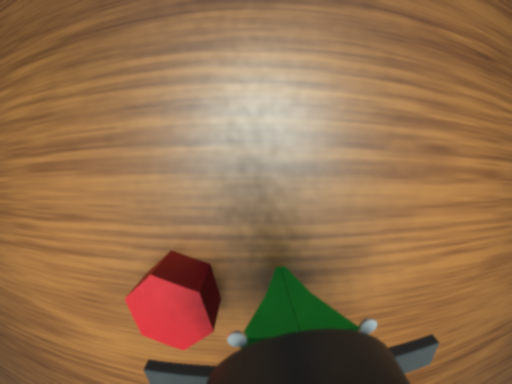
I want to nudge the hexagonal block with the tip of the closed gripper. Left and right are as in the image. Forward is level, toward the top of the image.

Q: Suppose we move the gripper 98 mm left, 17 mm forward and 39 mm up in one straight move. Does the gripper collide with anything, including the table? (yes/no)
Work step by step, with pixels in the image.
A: Path of the gripper's tip: (280, 275) to (71, 267)
Height above the table: 5 mm to 45 mm
After 37 mm, a finger hits the hexagonal block at (202, 303).
Answer: yes
